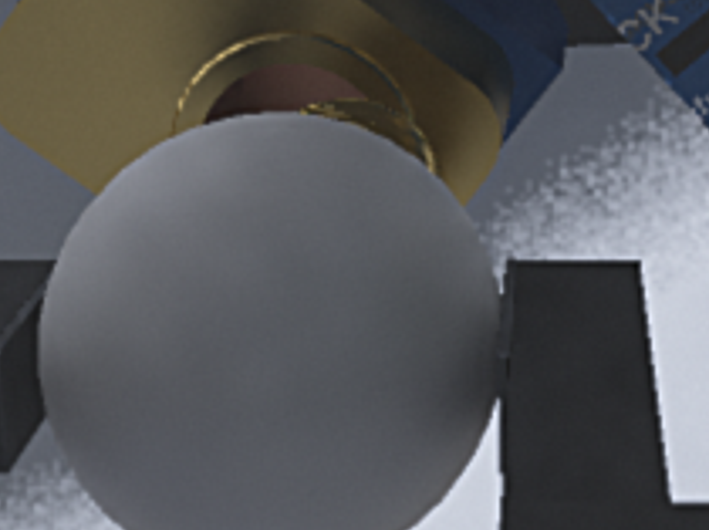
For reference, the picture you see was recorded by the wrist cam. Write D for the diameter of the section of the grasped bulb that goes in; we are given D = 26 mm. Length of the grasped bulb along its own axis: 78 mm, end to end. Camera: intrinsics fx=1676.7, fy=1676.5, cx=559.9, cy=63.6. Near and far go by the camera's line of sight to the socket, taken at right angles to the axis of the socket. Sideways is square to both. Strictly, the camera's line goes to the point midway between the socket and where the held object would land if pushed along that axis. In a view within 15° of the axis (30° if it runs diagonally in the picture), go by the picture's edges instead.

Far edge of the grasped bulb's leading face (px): (308, 260)
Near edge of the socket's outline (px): (339, 76)
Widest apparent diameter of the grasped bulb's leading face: 177 px
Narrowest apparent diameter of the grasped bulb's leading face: 168 px
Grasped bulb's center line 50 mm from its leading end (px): (285, 323)
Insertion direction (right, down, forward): [0.03, -0.24, 0.97]
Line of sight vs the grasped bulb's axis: 18°
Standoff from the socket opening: 7.7 mm
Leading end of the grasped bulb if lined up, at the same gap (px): (283, 174)
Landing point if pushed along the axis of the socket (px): (358, 170)
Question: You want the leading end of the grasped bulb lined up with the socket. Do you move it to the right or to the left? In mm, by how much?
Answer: Left, 8.6 mm
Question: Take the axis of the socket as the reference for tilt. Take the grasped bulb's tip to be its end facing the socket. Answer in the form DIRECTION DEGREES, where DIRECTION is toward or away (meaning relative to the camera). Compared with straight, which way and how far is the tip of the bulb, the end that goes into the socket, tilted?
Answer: away 2
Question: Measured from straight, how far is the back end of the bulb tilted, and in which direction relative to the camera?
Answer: 2°, toward the camera
